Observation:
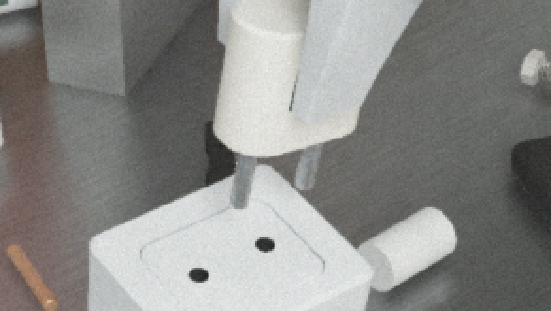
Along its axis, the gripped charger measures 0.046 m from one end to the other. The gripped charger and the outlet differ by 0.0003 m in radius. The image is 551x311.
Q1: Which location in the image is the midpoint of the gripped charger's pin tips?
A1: (271,196)
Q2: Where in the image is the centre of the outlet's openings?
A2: (232,259)
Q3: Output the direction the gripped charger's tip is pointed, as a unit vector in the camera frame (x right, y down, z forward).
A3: [-0.10, 0.74, 0.67]
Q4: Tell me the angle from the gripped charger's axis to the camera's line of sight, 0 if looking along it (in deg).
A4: 58 degrees
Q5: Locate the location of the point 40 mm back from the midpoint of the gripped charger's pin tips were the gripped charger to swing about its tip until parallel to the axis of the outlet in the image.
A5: (292,54)
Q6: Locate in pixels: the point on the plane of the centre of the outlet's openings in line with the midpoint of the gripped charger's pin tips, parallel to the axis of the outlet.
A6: (265,239)
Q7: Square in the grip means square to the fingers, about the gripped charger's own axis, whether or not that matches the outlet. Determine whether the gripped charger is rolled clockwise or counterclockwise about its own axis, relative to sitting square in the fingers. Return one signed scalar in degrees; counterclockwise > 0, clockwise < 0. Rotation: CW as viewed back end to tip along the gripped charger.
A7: -1
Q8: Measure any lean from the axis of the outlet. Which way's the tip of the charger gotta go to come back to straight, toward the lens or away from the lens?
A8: Away
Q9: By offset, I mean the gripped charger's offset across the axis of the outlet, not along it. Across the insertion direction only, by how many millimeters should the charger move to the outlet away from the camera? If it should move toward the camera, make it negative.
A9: -8 mm
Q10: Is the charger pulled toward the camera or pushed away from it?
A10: pushed
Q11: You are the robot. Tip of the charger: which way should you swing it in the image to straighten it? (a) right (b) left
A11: a
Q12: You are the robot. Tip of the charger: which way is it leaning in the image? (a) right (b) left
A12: b
